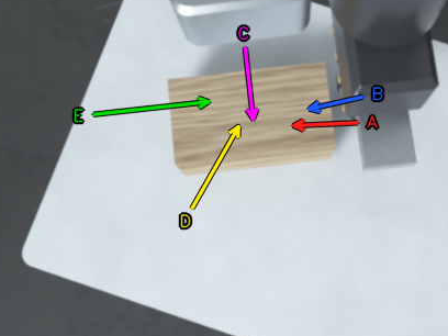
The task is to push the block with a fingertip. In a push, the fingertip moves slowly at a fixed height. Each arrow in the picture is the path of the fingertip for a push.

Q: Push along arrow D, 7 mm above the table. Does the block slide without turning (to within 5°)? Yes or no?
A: No

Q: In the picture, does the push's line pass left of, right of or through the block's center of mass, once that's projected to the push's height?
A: Left of it

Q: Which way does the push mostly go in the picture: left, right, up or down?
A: up
